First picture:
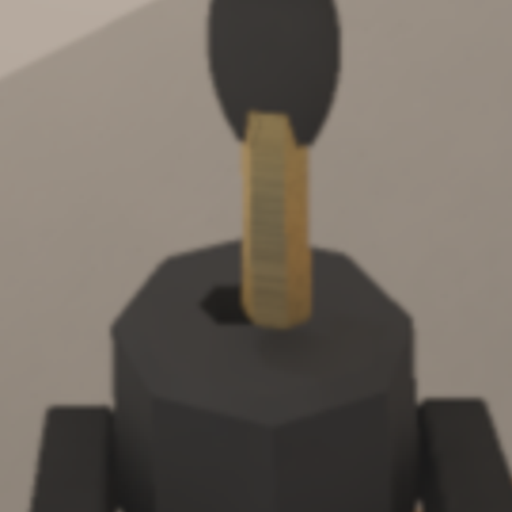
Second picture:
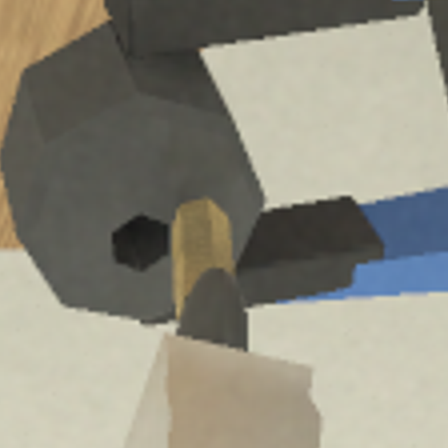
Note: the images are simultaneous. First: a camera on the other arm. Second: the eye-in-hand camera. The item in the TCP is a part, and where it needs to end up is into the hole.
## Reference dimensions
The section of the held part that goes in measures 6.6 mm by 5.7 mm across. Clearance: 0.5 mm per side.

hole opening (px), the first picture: x=237, y=303
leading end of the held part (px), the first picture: x=276, y=316
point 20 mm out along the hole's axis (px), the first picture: x=229, y=96
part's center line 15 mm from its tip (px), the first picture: x=274, y=141
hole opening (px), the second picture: x=141, y=243
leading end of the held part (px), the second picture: x=199, y=220
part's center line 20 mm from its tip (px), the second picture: x=207, y=326
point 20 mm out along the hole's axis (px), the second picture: x=178, y=351
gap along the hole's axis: 2.4 mm
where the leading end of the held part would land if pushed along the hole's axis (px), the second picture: x=194, y=208
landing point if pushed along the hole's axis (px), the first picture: x=277, y=343
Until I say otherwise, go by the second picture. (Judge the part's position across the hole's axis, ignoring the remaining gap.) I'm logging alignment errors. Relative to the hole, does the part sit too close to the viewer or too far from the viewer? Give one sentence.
It sits too close to the viewer.
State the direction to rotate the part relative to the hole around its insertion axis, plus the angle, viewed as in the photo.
counterclockwise, 18°
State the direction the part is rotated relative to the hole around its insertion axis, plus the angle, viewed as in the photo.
clockwise, 18°
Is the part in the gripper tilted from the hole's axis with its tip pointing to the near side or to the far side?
far side
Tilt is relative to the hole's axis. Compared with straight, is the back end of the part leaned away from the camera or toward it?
Toward the camera
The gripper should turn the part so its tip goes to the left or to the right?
So the tip goes to the left.
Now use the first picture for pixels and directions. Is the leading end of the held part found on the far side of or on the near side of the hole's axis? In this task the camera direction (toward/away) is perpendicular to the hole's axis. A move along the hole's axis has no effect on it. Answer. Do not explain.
near side
